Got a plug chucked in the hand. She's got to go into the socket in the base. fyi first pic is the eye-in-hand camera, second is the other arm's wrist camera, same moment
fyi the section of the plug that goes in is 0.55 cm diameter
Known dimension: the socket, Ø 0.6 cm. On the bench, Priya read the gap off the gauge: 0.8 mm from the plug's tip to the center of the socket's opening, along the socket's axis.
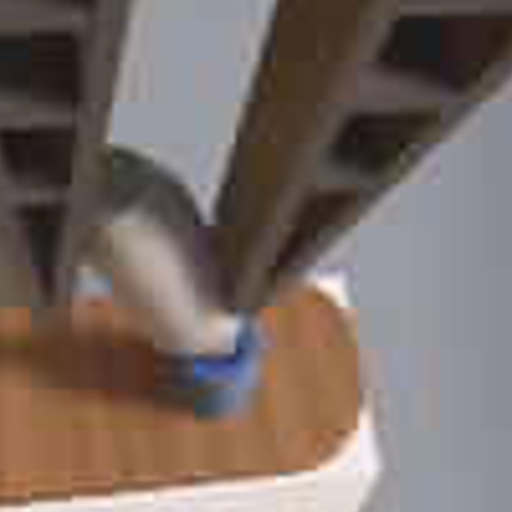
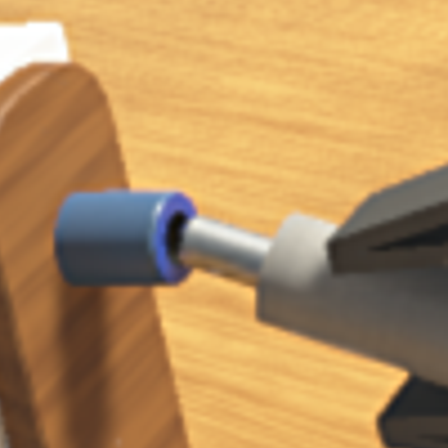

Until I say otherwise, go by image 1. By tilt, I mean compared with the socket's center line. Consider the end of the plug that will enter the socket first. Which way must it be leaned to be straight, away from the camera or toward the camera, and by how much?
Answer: Toward the camera, 5.3°

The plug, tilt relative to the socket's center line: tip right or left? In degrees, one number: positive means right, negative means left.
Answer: 18.2

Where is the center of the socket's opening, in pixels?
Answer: (217, 343)

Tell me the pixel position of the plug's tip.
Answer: (217, 342)

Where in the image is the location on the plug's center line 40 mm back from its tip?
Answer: (108, 184)

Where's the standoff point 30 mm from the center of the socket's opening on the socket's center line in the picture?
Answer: (240, 215)

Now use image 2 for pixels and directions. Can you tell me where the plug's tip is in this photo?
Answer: (185, 237)

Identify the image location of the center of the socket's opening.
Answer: (178, 238)

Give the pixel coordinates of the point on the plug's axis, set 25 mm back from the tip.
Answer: (403, 308)

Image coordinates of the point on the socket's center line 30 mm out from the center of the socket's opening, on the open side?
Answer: (439, 235)

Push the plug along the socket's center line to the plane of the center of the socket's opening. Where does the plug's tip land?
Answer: (178, 238)

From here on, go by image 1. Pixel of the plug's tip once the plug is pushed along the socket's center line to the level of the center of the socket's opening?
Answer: (217, 344)
